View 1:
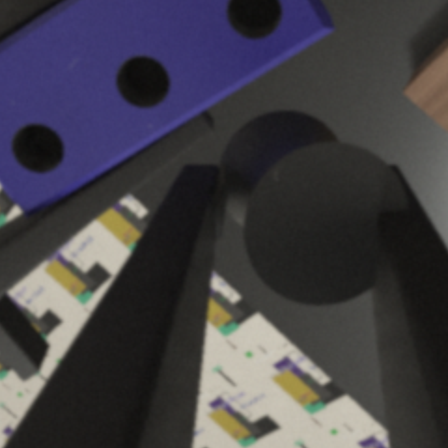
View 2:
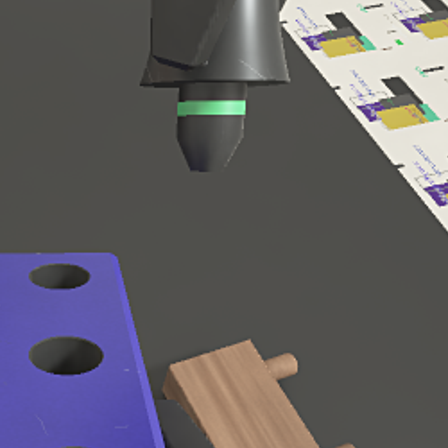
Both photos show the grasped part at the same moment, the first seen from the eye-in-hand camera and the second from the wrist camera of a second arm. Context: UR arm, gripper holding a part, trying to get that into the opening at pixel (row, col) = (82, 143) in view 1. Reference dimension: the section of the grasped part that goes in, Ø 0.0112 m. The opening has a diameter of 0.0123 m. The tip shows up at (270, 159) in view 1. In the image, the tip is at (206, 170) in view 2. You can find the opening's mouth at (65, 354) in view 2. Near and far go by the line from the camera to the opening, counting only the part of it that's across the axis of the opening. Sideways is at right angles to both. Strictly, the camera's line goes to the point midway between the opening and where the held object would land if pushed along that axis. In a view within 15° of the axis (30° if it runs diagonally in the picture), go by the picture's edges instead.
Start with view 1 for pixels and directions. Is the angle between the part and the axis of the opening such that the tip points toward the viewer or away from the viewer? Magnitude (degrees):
Away, 12°
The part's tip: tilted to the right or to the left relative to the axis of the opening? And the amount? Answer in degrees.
Left, 8°
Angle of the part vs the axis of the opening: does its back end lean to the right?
Yes
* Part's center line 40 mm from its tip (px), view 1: (315, 211)
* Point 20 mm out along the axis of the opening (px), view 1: (124, 104)
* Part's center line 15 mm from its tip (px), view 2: (213, 78)
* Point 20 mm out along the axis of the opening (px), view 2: (68, 245)
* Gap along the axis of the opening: 25 mm
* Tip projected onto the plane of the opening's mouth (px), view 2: (189, 298)
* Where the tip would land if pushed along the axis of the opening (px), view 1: (273, 125)
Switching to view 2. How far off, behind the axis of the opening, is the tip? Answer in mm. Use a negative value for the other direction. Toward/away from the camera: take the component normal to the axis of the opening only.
24
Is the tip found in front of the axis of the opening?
No
